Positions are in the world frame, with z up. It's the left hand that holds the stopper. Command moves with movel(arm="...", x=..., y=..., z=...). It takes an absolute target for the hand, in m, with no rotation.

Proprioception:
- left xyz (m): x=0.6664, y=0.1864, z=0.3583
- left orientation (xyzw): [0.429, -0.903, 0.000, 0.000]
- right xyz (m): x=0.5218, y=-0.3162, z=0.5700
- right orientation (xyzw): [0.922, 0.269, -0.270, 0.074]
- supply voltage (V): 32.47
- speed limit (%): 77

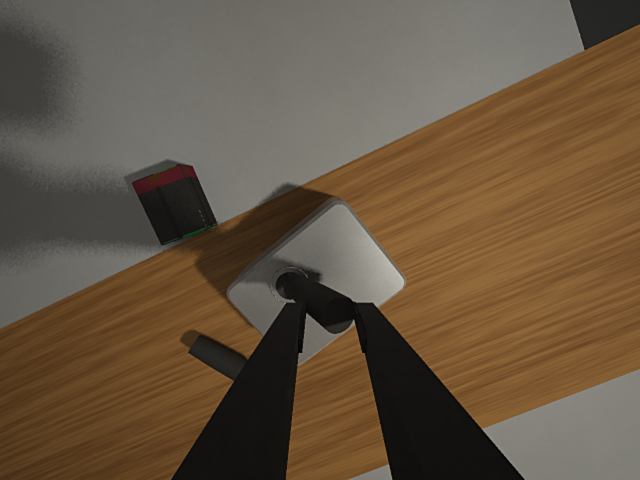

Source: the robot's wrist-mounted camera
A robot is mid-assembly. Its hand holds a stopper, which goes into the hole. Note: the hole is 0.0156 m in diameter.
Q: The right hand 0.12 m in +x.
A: movel(arm="right", x=0.6418, y=-0.3162, z=0.5700)
